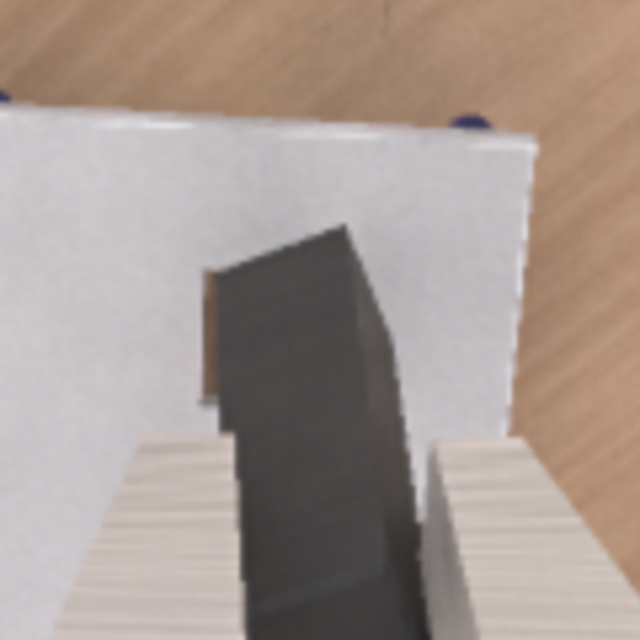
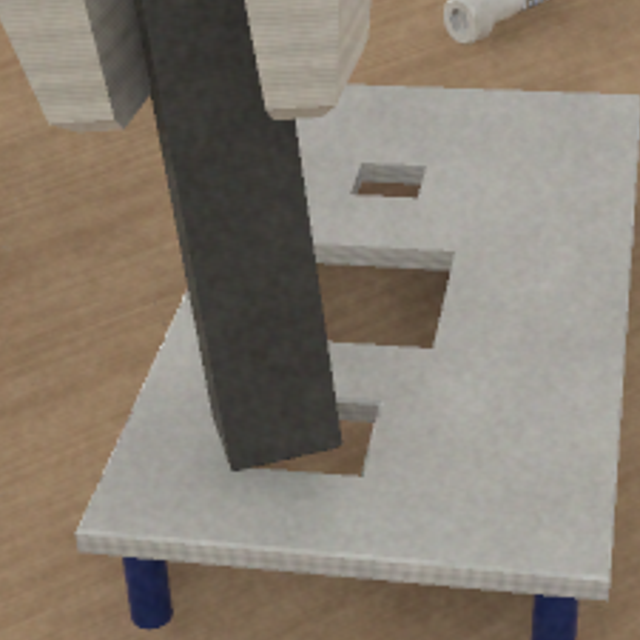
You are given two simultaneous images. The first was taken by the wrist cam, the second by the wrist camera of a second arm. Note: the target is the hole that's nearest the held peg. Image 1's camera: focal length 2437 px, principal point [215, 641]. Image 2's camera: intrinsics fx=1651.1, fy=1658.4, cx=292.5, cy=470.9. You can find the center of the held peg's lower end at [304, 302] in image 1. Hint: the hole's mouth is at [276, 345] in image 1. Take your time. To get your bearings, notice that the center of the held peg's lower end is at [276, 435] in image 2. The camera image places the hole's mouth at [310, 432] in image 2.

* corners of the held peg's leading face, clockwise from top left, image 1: [224, 272], [340, 229], [382, 332], [269, 372]
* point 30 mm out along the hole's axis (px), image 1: [250, 490]
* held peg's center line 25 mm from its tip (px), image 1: [316, 441]
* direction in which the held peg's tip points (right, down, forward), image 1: [-0.01, -0.58, 0.82]
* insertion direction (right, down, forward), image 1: [0.09, -0.51, 0.86]
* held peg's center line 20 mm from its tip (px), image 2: [249, 274]
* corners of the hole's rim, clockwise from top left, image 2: [264, 393], [379, 402], [360, 474], [239, 464]
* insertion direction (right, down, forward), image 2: [0.05, 0.79, 0.61]
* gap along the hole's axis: 3.9 mm
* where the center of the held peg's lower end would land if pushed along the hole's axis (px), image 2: [278, 462]
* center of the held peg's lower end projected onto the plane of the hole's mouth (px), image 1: [306, 286]
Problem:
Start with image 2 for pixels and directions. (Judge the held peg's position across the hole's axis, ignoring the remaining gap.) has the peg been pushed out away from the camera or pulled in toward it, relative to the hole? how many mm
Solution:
pulled in toward the camera, 5.4 mm
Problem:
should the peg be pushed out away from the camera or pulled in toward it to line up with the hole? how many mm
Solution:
pushed out away from the camera, 5.4 mm
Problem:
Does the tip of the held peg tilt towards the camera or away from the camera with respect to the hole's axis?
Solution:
towards
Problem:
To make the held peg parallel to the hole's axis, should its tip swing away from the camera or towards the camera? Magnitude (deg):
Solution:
6° away
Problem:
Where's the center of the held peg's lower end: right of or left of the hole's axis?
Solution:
left
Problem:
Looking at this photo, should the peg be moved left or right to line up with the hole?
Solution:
It should be moved right.
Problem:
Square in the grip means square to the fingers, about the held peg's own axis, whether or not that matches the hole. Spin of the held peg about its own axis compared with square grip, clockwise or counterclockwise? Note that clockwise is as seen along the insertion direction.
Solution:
counterclockwise
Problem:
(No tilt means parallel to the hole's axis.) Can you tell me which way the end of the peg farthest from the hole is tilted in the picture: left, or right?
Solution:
Left
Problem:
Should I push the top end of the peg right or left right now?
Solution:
Right
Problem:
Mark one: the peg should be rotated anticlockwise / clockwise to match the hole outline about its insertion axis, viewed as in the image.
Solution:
clockwise
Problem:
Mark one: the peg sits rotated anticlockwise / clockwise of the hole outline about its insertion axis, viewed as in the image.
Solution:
anticlockwise
